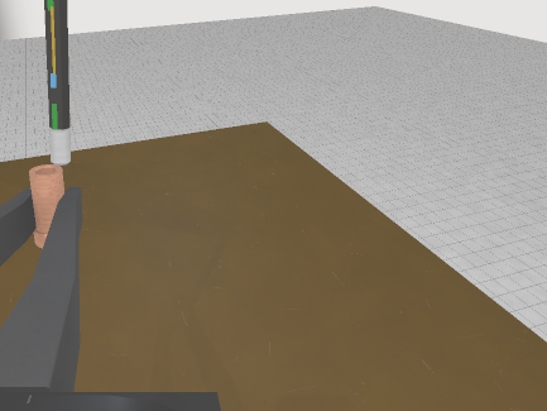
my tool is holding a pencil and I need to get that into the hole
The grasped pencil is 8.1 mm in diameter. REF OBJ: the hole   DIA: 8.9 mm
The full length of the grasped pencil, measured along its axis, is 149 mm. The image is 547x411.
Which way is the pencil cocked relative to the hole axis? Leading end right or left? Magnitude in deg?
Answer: left, 4°
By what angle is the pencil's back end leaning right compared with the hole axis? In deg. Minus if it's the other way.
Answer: 4
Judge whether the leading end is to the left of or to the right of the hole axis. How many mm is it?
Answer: right, 6.5 mm
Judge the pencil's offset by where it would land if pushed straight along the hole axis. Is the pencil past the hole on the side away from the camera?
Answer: No
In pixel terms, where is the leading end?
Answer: x=60, y=162
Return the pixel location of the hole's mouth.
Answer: x=45, y=170
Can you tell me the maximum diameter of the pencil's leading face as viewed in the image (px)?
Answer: 15 px
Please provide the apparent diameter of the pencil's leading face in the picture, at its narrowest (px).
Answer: 5 px
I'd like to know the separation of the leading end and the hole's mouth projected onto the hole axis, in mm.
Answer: 5.0 mm
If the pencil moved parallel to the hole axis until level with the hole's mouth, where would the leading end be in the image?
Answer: x=62, y=174
